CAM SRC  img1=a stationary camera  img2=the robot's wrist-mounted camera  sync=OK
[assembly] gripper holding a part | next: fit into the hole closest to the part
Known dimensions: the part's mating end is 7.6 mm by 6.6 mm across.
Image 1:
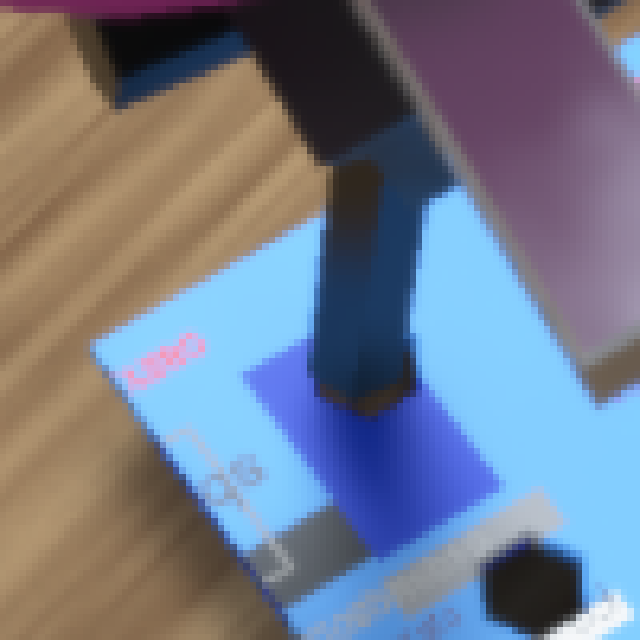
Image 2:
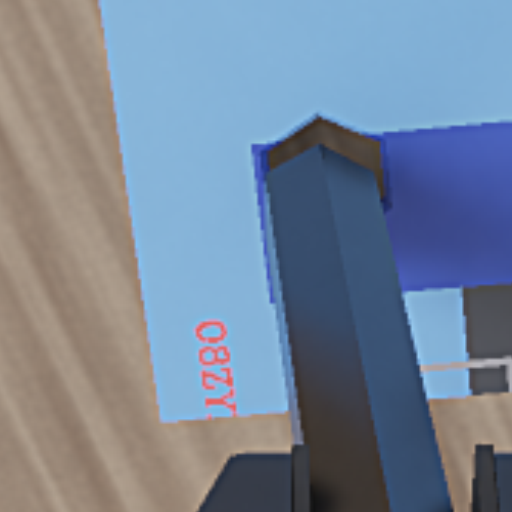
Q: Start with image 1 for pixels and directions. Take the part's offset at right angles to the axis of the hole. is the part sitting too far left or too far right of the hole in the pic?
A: too far left
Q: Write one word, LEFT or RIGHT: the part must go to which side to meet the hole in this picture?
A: RIGHT
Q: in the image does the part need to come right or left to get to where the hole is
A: right
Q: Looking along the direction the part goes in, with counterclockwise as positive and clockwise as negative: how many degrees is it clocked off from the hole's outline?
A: -6°
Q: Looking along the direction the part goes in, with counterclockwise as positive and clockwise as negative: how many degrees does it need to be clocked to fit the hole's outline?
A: 6°
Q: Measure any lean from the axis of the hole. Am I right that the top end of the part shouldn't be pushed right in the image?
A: Yes
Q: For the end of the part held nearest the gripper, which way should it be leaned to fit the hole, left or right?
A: left
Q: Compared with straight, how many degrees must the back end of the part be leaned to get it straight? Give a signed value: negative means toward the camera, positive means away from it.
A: +4°
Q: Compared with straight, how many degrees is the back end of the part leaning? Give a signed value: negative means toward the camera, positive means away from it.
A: -4°
